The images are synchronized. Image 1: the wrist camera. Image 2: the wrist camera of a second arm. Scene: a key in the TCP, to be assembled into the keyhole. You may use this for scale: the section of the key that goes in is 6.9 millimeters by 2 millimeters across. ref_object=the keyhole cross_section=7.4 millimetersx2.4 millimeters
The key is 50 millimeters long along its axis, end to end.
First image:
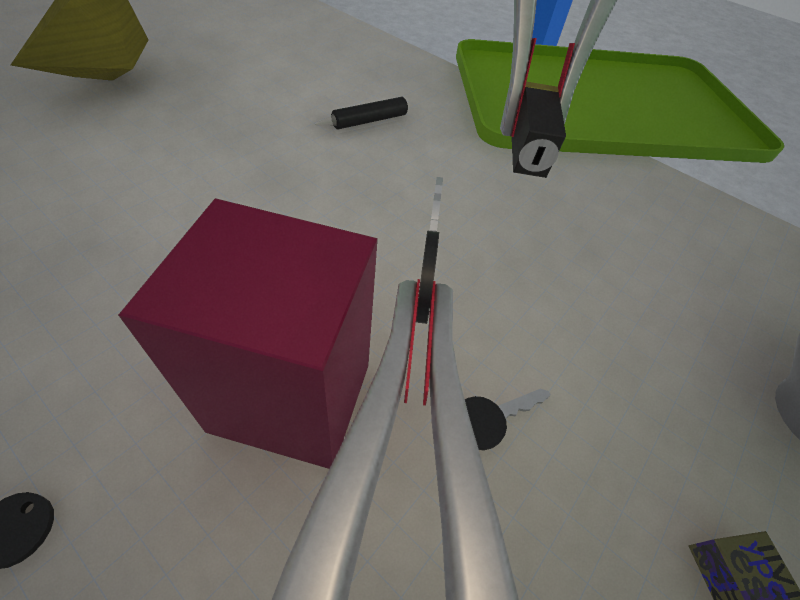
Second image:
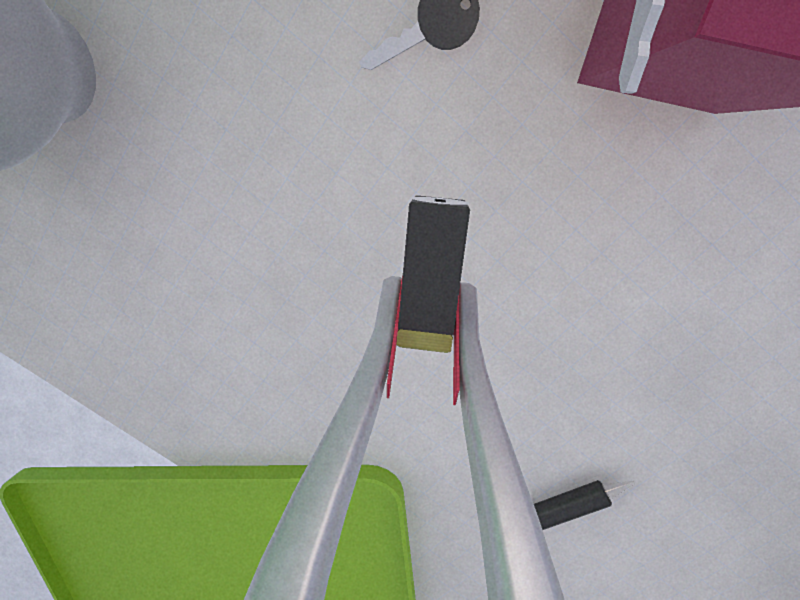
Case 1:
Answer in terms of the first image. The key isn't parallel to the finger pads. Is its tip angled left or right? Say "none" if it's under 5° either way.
none

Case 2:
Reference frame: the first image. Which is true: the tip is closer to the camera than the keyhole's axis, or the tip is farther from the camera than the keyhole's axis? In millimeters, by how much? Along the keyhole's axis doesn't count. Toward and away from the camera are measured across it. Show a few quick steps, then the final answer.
The first image: tip at (439, 179), keyhole at (538, 155)
The second image: tip at (628, 92), keyhole at (440, 200)
Let g be the gap along the axis, d the offset away from the first image's camera, and s the offset to the right in the first image
s ≈ -31.2 mm
In the first image it looks 1.2 mm out along the axis: 0.59 g + 0.79 d + 0.13 s = 1.2
In the second image it looks 23.2 mm out along the axis: 1.0 g + 0.09 d - 0.02 s = 23.2
Solving: g = 23.6 mm, d = -10.9 mm
Answer: 10.9 mm closer

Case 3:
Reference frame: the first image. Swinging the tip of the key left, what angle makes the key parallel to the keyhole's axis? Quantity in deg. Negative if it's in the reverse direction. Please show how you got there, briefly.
Tip at (439, 179)
30 mm back along its center line: (430, 253)
If it were straight, that would be at (431, 253)
The difference has a component of 1.5 px left
At about 3.74 px/mm, that's 1.5 / 3.74 = 0.4 mm
Its rear end leans asin(0.4 / 30) = 1° that way, so its tip points right
Answer: 1

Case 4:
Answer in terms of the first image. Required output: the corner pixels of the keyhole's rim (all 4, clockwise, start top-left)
(538, 146), (546, 147), (538, 165), (531, 164)

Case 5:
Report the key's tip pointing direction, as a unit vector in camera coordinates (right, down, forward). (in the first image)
[0.14, -0.81, 0.57]

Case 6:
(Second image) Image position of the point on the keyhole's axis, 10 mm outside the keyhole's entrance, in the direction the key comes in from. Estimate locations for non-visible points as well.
(445, 151)

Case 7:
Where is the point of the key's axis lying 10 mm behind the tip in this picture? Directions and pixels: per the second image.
(642, 31)

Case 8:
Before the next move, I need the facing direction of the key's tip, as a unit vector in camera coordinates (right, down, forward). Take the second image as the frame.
[-0.10, 0.95, 0.31]

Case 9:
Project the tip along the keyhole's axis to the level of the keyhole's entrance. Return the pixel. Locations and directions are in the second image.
(599, 216)

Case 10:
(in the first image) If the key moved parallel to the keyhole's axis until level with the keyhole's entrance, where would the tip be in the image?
(444, 134)
